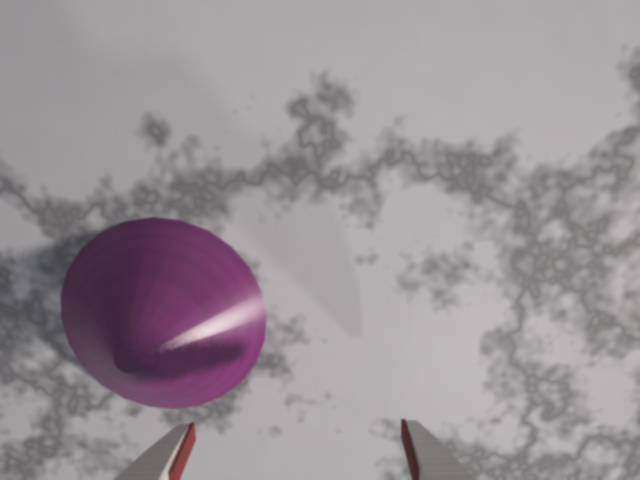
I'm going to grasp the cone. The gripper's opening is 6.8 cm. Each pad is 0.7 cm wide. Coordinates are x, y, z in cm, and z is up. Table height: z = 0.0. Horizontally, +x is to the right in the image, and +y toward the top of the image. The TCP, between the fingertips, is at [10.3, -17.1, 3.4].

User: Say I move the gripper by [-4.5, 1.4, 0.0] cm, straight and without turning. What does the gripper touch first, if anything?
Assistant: Nothing
